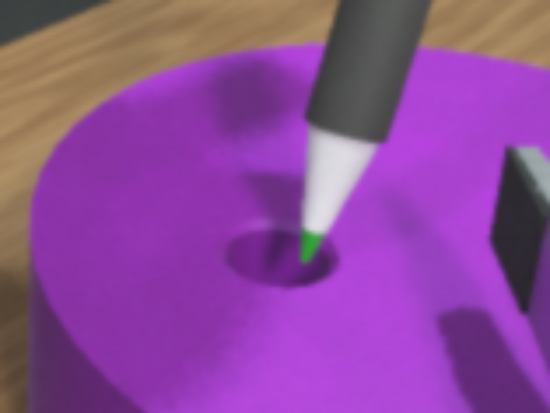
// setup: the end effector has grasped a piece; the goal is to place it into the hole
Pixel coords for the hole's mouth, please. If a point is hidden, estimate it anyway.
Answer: (278, 251)
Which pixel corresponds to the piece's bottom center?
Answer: (304, 260)
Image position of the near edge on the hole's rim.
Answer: (273, 281)
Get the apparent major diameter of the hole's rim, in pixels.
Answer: 106 px
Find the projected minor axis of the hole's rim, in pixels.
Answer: 59 px
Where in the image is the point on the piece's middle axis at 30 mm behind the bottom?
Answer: (378, 24)
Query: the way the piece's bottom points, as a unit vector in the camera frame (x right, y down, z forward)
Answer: [-0.25, 0.92, 0.30]
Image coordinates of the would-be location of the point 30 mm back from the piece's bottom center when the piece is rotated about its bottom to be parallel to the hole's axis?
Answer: (341, 37)
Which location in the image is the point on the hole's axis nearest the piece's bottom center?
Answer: (279, 244)
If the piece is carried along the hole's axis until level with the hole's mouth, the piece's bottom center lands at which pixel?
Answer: (303, 267)
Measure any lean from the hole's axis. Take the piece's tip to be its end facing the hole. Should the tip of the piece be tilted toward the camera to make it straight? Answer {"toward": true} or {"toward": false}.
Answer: {"toward": false}
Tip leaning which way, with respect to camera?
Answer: Toward the camera.
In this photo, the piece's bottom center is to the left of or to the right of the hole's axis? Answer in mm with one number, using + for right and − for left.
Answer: 3
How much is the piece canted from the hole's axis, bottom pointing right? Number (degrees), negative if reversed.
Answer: -8
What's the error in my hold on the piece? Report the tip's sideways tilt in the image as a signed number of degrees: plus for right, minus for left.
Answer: -8°
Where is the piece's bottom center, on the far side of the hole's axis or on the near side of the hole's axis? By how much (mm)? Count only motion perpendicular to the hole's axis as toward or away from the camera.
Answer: near side, 3 mm
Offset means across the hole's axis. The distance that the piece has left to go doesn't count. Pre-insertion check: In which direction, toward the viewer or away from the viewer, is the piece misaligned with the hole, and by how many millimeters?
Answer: Toward the viewer, 3 mm
